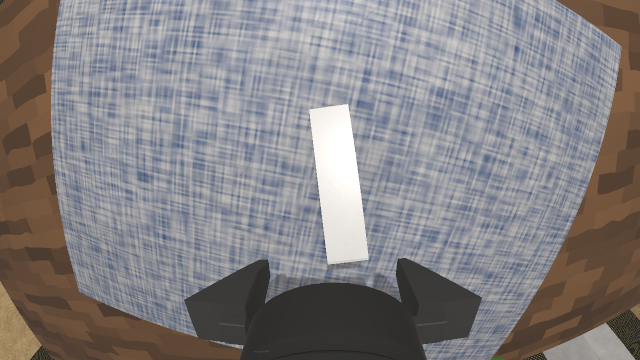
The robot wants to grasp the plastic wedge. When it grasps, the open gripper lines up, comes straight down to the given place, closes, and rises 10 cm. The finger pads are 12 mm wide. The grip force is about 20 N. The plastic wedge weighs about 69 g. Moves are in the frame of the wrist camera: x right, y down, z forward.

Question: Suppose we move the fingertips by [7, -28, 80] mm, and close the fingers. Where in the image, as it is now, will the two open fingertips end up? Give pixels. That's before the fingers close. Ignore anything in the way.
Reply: [293, 206] and [382, 205]

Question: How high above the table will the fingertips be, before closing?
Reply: 2 mm

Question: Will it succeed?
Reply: Yes.

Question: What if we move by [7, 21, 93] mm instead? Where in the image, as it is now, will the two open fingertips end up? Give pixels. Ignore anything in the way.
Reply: [295, 261] and [377, 260]

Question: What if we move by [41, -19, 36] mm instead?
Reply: [338, 225] and [441, 222]
